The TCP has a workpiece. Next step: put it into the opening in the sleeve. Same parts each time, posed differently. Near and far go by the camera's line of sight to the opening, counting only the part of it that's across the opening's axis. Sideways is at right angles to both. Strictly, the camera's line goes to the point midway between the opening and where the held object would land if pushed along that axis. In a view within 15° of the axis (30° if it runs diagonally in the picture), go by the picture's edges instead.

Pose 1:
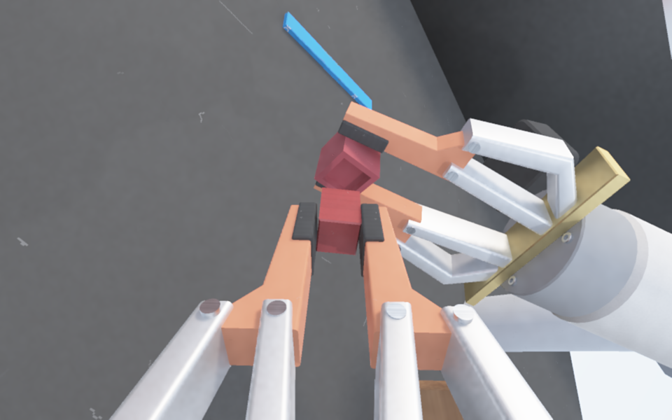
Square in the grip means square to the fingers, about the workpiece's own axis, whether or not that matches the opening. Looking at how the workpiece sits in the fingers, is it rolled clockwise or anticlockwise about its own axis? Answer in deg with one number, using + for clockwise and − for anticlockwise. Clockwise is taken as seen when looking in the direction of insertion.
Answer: 6
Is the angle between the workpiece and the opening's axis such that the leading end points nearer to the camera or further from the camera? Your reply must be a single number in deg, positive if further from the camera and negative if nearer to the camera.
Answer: 10
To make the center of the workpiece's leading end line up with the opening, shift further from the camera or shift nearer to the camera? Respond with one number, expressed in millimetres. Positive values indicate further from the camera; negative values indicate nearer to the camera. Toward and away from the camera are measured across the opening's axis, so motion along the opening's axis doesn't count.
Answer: 1.2

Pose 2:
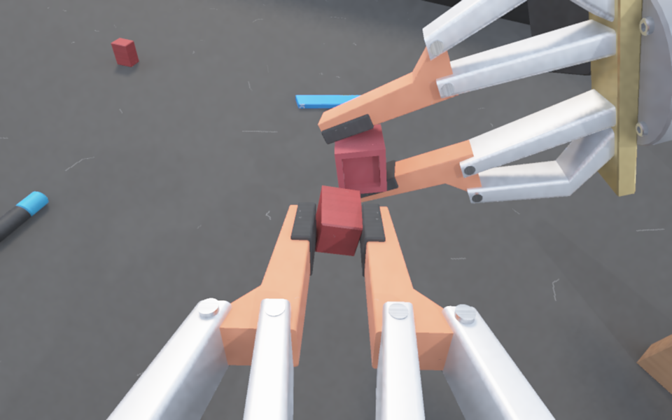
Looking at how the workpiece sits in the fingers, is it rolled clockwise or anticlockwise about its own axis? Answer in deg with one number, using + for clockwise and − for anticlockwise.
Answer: 10
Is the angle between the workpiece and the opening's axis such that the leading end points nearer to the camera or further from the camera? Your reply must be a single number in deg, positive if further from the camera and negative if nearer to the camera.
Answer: -4
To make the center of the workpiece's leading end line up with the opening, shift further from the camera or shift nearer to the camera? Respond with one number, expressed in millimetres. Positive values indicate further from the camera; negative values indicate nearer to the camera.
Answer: -4.1

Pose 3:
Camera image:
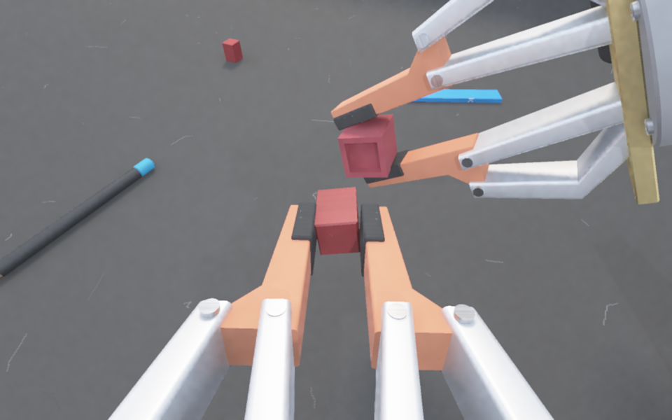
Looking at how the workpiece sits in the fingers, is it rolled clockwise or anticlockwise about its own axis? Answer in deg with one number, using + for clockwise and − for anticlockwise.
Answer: -7
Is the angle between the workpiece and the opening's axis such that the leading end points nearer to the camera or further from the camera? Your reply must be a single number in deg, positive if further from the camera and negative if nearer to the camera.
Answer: 8
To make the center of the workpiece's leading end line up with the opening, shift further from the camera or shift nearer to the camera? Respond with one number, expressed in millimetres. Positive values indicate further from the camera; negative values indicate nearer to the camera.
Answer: -3.1
